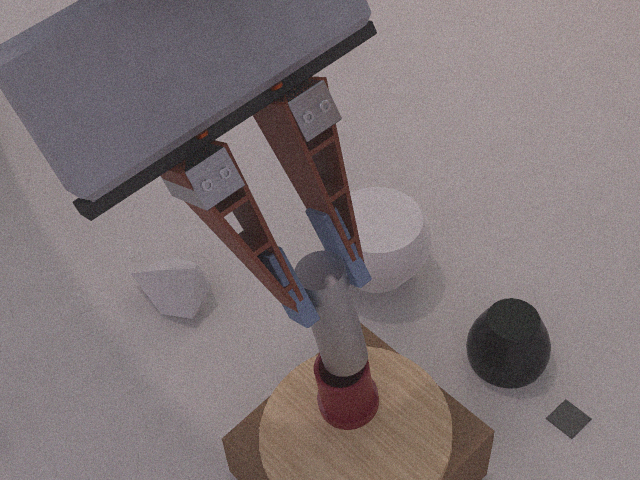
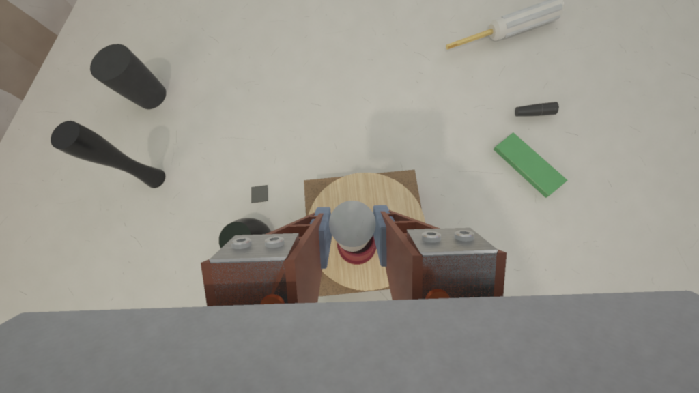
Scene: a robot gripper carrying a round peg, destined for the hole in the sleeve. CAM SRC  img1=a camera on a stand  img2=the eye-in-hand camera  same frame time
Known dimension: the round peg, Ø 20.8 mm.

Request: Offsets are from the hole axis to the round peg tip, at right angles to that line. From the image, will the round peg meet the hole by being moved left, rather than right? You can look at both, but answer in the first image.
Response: Yes
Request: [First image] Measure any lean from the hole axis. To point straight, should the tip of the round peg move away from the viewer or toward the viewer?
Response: away
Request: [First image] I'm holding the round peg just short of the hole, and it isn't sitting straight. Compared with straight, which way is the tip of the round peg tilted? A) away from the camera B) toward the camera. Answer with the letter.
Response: B
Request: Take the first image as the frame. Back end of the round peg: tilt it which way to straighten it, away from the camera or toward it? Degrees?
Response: Toward the camera, 5°
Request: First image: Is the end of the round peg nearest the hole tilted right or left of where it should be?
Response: right
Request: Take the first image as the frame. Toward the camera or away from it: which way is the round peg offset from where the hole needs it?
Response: Away
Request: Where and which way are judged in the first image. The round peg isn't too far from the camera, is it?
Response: Yes, it is.
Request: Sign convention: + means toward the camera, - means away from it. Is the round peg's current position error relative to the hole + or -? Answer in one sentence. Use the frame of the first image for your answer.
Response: The error is -.
